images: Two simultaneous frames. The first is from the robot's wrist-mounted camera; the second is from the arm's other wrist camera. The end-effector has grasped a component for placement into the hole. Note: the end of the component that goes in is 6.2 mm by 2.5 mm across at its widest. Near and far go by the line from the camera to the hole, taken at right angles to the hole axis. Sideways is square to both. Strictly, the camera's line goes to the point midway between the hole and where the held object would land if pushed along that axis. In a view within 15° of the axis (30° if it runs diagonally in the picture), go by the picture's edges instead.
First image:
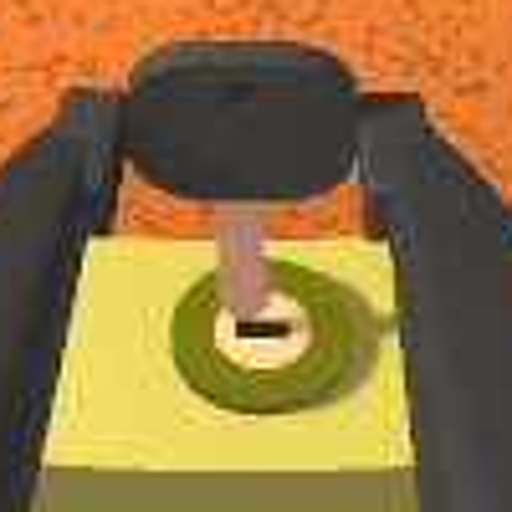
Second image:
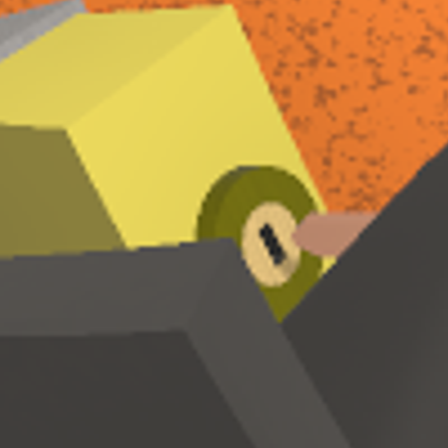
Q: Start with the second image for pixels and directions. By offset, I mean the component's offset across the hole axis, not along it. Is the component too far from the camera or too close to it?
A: Too close to the camera, by 1.4 mm.

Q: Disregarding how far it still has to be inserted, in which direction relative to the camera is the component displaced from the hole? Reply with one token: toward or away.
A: toward

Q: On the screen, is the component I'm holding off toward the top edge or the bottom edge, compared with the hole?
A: top

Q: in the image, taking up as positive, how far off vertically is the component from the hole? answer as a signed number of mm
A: +1.6 mm

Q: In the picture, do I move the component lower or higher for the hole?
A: Move it lower in the picture.
